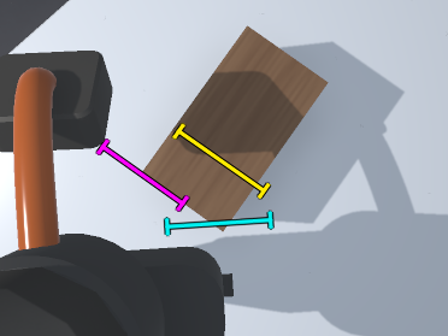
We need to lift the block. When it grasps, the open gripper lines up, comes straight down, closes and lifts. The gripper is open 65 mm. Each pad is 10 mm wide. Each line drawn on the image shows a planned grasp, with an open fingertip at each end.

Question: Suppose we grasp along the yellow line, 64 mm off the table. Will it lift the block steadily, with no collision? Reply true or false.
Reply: false
